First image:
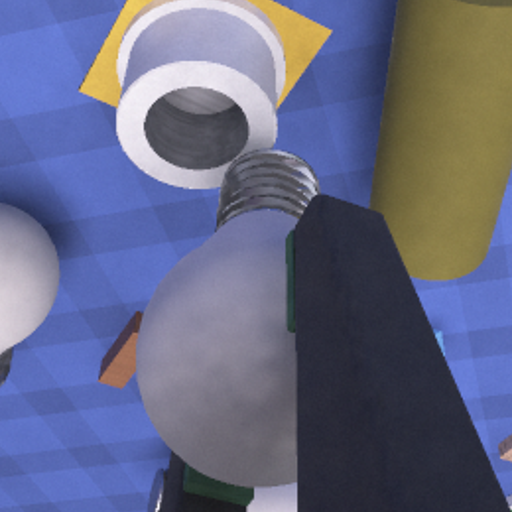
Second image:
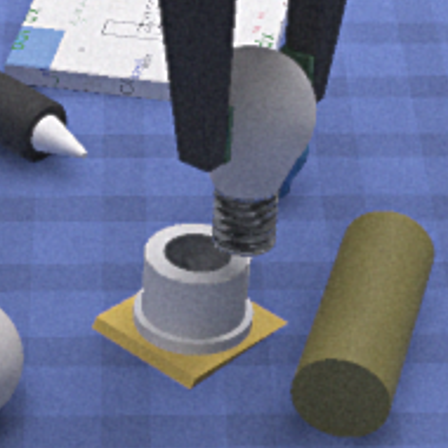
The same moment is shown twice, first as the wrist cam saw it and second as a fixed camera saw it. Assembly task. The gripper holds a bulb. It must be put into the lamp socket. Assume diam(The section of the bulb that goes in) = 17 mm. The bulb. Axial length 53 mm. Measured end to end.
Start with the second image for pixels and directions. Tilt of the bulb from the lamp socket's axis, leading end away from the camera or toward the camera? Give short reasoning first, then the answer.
If it were straight, the bulb would be seen about 56° from end-on
It's seen about 61° from end-on
Its tail end leans 61 - 56 = 5° away from the camera, so its leading end points toward the camera
Final answer: Toward

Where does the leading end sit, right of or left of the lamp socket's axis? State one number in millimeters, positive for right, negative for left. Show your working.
Leading end at (243, 241), lamp socket at (197, 252)
Gap along the axis ≈ 9.4 mm
Pushed straight in, it lands at (240, 271)
Its miss has a component of 44.6 px right
Scale that way ≈ 3.82 px/mm
Offset = 44.6 / 3.82 = 11.7 mm
Final answer: 11.7

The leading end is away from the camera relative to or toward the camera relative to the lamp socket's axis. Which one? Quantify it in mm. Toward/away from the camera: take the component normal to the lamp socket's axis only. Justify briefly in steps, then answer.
The second image: leading end at (243, 241), lamp socket at (197, 252)
The first image: leading end at (270, 186), lamp socket at (196, 129)
Let g be the gap along the axis, d the offset away from the second image's camera, and s the offset to the right in the second image
s ≈ 11.7 mm
In the second image it looks 3.7 mm out along the axis: 0.83 g + 0.56 d - 0.01 s = 3.7
In the first image it looks 8.4 mm out along the axis: 0.61 g - 0.76 d - 0.23 s = 8.4
Solving: g = 9.4 mm, d = -7.1 mm
Final answer: Toward, 7.1 mm

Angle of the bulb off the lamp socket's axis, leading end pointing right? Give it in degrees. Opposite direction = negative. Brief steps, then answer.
Leading end at (243, 241)
50 mm back along its center line: (252, 63)
If it were straight, that would be at (259, 71)
The difference has a component of 7.2 px left
At about 4.09 px/mm, that's 7.2 / 4.09 = 1.8 mm
Its tail end leans asin(1.8 / 50) = 2° that way, so its leading end points right
Final answer: 2
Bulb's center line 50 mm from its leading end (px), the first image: (255, 436)
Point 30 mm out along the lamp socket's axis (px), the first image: (185, 254)
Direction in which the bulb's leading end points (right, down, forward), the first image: [0.03, -0.55, 0.84]
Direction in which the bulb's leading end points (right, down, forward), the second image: [-0.05, 0.84, 0.54]
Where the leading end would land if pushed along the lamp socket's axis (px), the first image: (269, 151)

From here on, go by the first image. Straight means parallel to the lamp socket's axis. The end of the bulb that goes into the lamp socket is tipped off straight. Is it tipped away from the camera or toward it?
away

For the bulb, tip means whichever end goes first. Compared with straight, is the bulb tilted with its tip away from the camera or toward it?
It's tilted with its tip away from the camera.
